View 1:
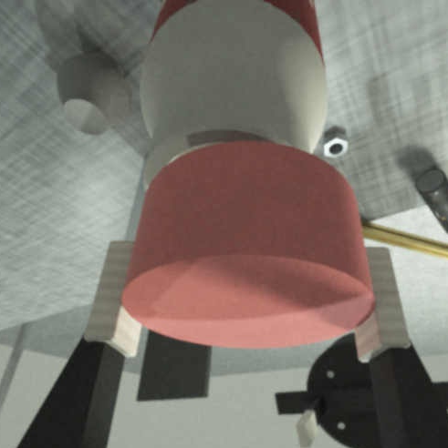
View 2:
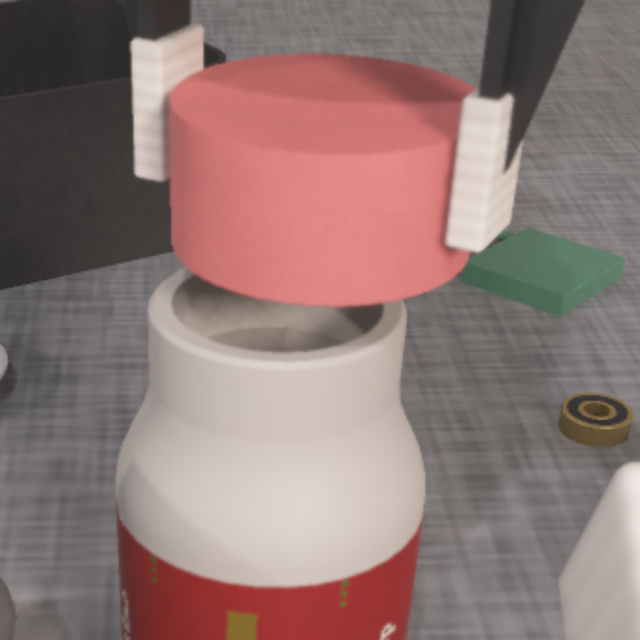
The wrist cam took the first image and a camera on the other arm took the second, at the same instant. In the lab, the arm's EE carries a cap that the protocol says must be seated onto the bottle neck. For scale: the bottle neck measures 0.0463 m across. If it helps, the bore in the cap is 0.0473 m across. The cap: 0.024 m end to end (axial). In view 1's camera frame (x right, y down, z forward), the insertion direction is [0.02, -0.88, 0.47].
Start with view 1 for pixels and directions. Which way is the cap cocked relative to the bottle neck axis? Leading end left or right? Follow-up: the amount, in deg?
0.0°
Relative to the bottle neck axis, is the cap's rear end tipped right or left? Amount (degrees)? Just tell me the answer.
0.0°
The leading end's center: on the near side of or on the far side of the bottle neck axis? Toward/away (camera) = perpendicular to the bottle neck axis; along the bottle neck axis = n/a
Near side
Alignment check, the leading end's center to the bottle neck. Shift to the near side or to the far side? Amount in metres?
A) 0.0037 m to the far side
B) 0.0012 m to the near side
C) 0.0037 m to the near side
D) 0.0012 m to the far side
A
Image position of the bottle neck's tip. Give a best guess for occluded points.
(229, 198)
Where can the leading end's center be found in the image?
(250, 225)
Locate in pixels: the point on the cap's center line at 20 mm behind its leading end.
(248, 298)
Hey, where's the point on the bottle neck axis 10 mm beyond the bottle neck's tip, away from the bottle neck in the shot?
(227, 228)
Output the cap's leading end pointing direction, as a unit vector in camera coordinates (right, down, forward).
[0.02, -0.88, 0.47]
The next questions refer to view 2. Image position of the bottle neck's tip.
(277, 302)
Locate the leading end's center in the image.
(319, 241)
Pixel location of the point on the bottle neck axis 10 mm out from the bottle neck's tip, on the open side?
(279, 249)
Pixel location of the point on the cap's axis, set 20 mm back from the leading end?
(326, 125)
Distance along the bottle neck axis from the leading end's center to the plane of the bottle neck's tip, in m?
0.0116 m
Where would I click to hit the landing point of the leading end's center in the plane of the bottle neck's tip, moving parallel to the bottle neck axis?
(316, 302)
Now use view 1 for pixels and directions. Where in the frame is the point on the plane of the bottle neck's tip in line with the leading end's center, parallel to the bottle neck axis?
(251, 190)
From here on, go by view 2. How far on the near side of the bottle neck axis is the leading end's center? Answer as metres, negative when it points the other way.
-0.0005
